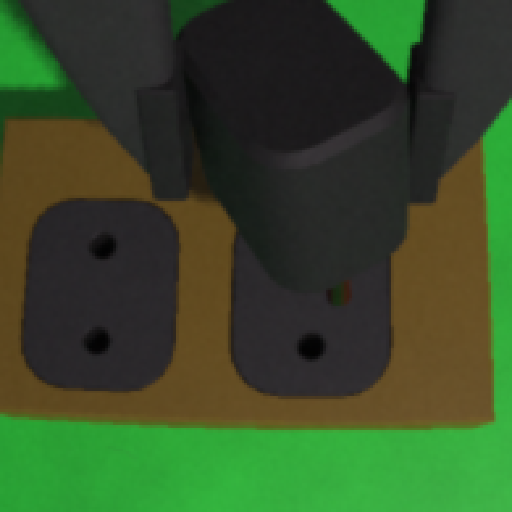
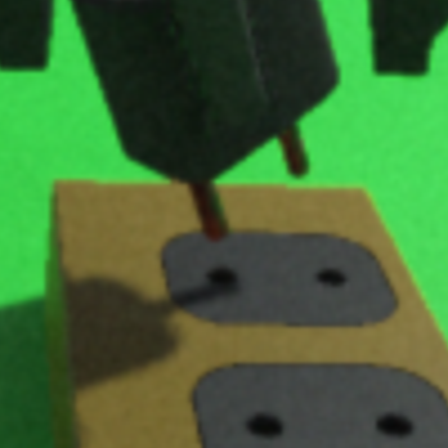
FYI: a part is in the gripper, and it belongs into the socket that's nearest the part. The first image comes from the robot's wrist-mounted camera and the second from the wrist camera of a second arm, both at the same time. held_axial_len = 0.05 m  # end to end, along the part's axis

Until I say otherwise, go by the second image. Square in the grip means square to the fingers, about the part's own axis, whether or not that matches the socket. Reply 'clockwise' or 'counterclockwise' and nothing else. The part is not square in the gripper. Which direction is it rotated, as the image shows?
counterclockwise
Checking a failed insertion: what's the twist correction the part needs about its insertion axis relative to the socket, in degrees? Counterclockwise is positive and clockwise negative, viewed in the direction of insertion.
-31°
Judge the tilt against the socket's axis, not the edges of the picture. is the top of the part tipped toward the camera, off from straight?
yes
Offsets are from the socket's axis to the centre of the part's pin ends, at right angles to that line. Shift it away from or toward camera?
Away
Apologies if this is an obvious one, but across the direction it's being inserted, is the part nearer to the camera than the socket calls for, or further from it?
nearer
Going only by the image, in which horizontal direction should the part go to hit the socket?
Rightward
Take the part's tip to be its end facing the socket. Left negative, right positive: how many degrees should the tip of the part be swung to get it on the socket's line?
-20°
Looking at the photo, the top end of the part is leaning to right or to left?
left
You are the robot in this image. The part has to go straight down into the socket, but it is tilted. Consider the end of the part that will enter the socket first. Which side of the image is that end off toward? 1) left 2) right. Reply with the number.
2
